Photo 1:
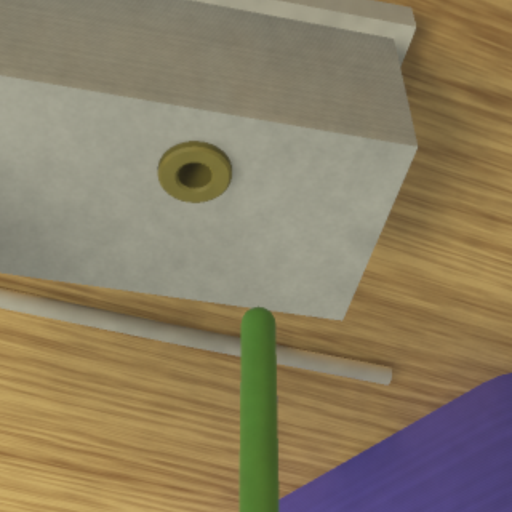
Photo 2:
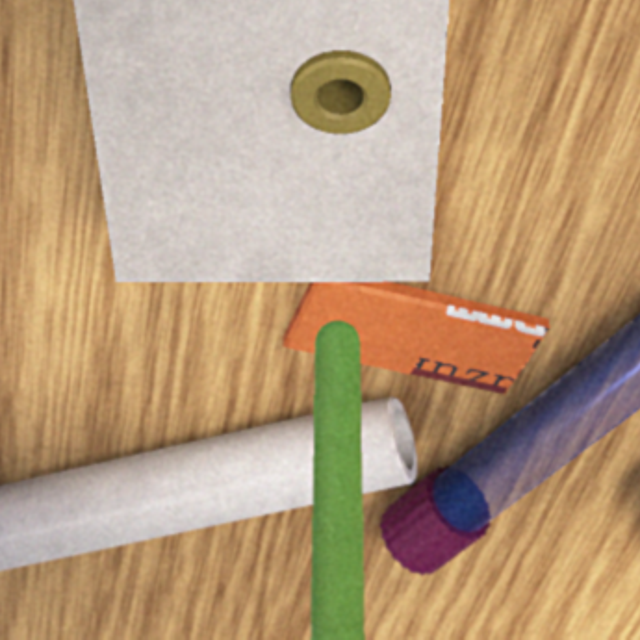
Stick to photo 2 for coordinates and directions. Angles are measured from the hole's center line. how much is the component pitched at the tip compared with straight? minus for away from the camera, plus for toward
-2°

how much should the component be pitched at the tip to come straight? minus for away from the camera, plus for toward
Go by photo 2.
+2°

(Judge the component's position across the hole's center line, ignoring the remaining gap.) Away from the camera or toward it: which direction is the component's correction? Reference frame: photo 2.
Toward the camera.

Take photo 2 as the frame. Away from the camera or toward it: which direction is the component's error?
Away from the camera.
